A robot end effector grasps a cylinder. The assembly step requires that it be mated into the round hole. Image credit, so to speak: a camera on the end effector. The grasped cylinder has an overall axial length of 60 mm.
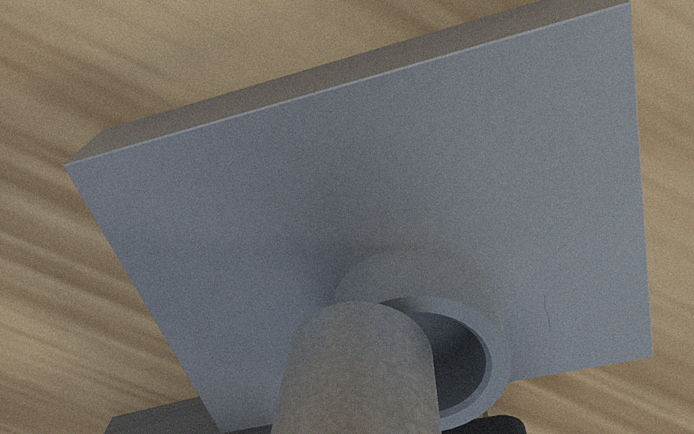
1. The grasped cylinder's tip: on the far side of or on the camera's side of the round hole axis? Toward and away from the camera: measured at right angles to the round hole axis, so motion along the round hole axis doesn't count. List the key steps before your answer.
Leading end at (359, 351), round hole at (417, 370)
Gap along the axis ≈ 2.3 mm
Pushed straight in, it lands at (360, 343)
Its miss has a component of 27.3 px towards the camera
Scale that way ≈ 3.84 px/mm
Offset = 27.3 / 3.84 = 7.1 mm
Answer: camera's side
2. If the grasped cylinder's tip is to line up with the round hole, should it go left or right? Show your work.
Leading end at (359, 351), round hole at (417, 370)
Gap along the axis ≈ 2.3 mm
Pushed straight in, it lands at (360, 343)
Its miss has a component of 56.1 px left
Scale that way ≈ 5.13 px/mm
Offset = 56.1 / 5.13 = 10.9 mm
Answer: right
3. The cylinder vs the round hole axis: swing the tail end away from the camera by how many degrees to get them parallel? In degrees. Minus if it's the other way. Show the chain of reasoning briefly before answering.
Leading end at (359, 351)
10 mm back along its center line: (358, 391)
If it were straight, that would be at (358, 391)
The difference has a component of 0.2 px towards the camera
At about 4.14 px/mm, that's 0.2 / 4.14 = 0.0 mm
Its tail end leans asin(0.0 / 10) = 0° that way
Answer: 0
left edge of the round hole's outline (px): (348, 370)
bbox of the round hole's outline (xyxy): [348, 316, 486, 417]
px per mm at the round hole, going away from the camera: 3.7
